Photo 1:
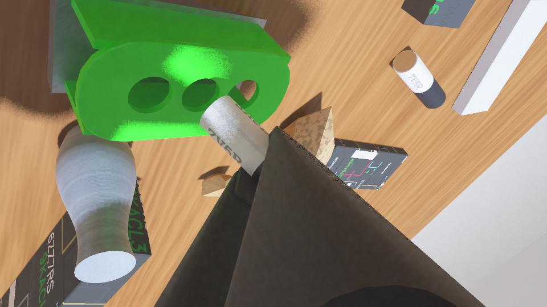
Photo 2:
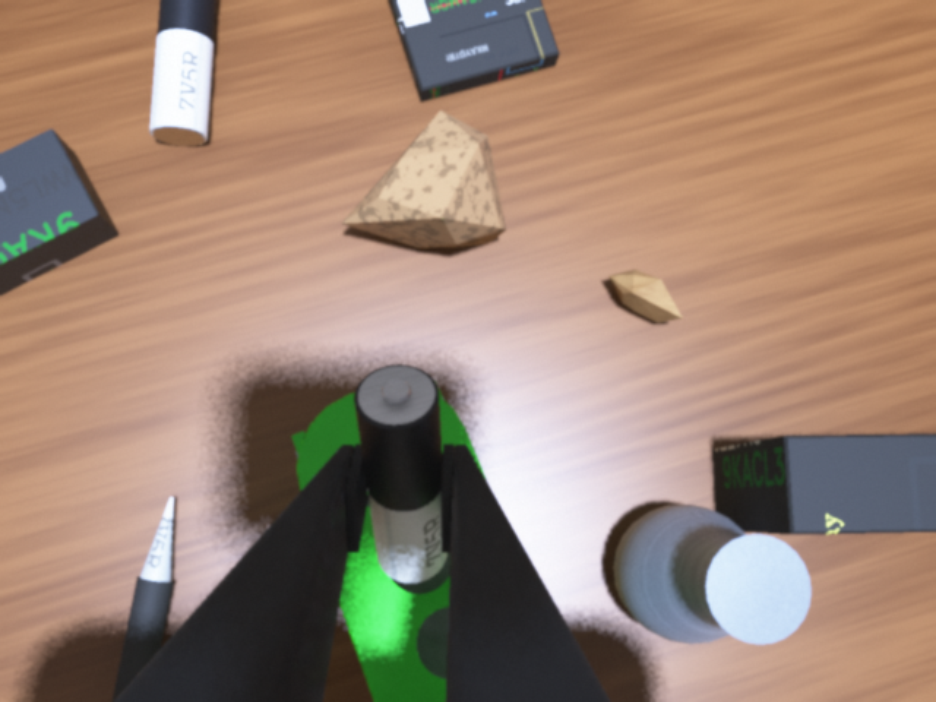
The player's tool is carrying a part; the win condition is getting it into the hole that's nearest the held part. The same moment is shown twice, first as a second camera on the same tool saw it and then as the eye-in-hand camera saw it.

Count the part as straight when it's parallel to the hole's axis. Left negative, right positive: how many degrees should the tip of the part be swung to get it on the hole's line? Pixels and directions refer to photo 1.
10°
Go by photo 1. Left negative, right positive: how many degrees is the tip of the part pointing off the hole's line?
-10°
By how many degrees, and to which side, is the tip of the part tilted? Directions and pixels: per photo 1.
10° to the left
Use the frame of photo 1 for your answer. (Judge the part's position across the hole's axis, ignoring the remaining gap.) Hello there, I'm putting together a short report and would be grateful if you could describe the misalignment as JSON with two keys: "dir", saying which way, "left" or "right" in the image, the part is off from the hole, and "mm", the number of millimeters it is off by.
{"dir": "right", "mm": 0.9}
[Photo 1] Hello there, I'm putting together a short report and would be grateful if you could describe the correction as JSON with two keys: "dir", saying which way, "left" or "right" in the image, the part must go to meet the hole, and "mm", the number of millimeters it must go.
{"dir": "left", "mm": 0.9}
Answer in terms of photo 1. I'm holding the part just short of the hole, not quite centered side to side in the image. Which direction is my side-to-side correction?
Leftward.
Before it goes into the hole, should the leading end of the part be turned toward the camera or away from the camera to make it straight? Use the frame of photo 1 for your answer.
away
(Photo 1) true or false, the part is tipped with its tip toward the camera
true
